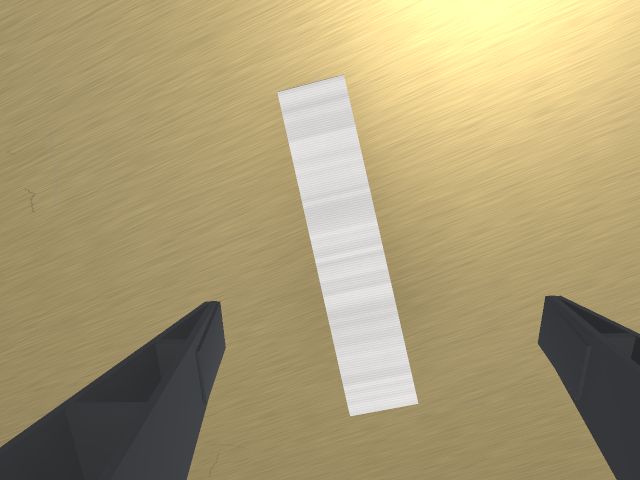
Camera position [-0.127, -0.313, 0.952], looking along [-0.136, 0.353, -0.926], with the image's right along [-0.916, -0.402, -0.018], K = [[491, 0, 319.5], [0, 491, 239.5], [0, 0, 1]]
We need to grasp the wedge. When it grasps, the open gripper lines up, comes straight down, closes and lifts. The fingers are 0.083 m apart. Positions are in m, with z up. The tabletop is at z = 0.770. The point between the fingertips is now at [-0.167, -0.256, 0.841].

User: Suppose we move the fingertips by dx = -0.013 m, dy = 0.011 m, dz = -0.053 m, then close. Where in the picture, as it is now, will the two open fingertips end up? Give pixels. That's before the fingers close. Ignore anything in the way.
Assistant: [274, 283] and [497, 280]

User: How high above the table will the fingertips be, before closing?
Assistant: 0.018 m

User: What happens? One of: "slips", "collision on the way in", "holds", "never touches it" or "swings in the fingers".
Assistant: holds
